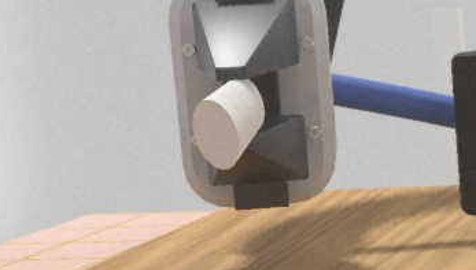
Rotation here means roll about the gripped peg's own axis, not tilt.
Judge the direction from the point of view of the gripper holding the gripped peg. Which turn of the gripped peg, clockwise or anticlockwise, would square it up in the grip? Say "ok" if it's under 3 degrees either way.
anticlockwise

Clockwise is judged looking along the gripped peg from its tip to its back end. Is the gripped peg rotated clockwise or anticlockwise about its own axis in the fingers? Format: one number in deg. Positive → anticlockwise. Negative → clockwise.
13.7

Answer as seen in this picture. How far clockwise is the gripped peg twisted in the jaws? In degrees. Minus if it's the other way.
-13.7

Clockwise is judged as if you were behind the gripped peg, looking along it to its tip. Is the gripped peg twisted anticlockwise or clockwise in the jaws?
clockwise
